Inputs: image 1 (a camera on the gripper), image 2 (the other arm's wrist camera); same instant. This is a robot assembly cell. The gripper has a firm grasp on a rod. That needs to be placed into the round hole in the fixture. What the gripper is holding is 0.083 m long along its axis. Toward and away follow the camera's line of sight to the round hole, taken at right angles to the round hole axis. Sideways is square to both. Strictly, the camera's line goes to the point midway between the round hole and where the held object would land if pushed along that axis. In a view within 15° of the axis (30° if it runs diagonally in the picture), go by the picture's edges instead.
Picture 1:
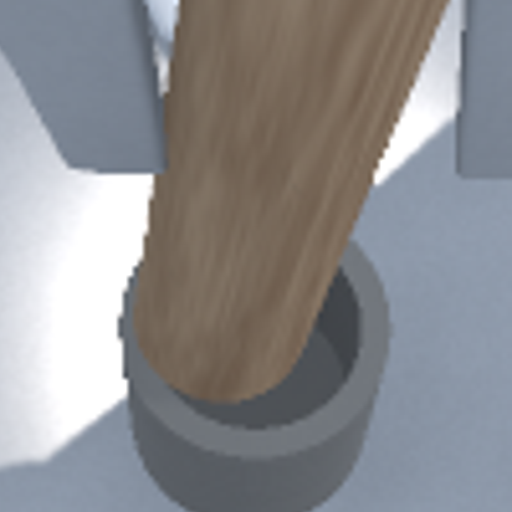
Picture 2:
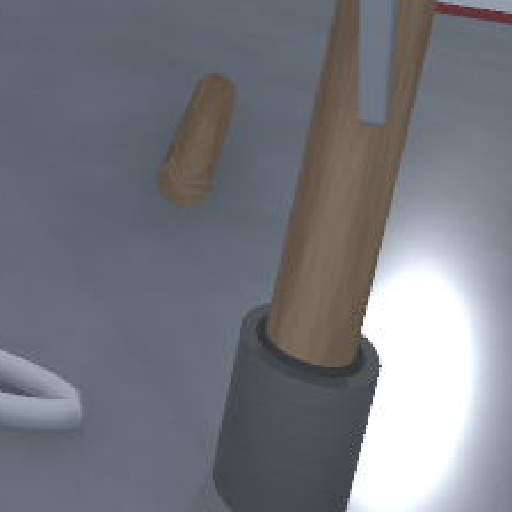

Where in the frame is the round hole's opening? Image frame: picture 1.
(255, 326)
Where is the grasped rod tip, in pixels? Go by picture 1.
(221, 318)
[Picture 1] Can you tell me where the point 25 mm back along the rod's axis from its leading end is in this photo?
(248, 221)
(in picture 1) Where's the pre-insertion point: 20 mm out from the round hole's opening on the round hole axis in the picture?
(260, 252)
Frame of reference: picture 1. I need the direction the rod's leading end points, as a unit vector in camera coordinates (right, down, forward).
[-0.21, 0.25, 0.94]
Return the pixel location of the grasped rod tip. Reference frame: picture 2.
(310, 341)
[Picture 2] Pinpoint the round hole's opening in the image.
(310, 342)
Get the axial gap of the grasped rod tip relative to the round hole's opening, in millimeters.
2.1
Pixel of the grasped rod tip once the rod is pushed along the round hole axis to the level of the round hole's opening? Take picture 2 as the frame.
(307, 351)
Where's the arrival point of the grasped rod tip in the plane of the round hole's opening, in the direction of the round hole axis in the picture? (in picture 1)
(221, 325)
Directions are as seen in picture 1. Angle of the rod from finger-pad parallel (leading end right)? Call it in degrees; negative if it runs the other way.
-9
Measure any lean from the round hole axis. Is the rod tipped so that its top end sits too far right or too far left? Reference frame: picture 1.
right
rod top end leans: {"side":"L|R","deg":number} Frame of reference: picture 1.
{"side":"R","deg":4}
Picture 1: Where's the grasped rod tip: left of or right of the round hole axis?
Left
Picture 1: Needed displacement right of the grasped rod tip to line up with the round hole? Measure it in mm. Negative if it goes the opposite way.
3.0
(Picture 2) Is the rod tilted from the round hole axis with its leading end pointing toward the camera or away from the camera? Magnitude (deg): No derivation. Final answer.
4° toward
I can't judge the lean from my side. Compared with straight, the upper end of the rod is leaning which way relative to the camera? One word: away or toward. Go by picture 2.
away
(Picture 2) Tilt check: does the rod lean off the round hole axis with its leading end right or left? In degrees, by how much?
0°
